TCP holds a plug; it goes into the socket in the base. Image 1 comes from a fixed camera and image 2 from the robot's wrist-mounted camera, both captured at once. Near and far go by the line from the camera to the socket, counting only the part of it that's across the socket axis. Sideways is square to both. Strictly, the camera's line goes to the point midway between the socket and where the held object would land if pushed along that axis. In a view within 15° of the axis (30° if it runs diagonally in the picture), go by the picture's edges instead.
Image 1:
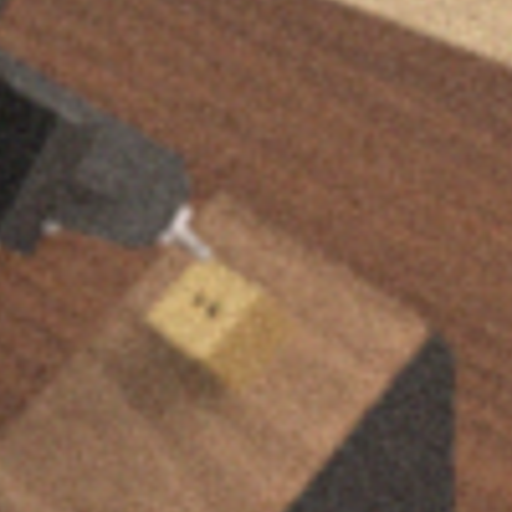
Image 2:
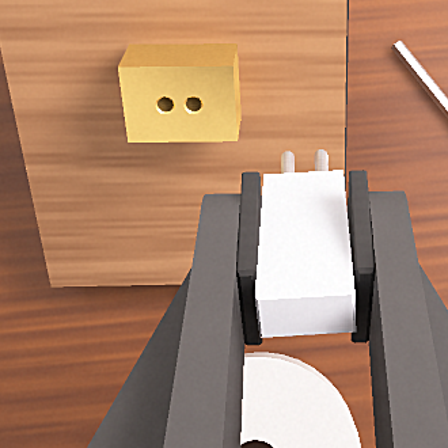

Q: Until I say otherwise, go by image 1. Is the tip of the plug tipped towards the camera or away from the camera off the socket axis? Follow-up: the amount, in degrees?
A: 0.0°
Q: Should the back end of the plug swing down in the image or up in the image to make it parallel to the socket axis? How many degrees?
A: 0.0°
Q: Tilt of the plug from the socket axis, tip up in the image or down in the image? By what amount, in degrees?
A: 0.0°
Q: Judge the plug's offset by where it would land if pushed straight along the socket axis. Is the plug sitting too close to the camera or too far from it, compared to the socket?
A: Too close
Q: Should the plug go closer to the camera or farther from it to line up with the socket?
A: Farther
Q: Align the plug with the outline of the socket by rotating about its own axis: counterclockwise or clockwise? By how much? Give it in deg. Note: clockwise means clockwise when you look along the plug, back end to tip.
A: Clockwise, 2.8°
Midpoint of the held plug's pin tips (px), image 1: (196, 254)
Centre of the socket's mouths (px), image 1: (202, 305)
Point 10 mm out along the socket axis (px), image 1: (169, 272)
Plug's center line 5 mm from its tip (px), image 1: (178, 236)
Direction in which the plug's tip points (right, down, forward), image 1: [0.52, 0.65, 0.56]
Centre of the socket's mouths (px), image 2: (179, 105)
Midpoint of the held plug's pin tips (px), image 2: (304, 155)
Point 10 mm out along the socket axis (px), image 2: (171, 130)
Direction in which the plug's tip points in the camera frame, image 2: [-0.04, -0.50, 0.87]
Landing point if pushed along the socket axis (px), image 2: (303, 89)
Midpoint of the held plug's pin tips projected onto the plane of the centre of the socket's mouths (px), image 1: (282, 340)
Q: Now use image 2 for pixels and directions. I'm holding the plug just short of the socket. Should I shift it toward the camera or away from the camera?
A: I should shift it away from the camera.
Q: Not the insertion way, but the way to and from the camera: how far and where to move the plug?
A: 7 mm farther from the camera
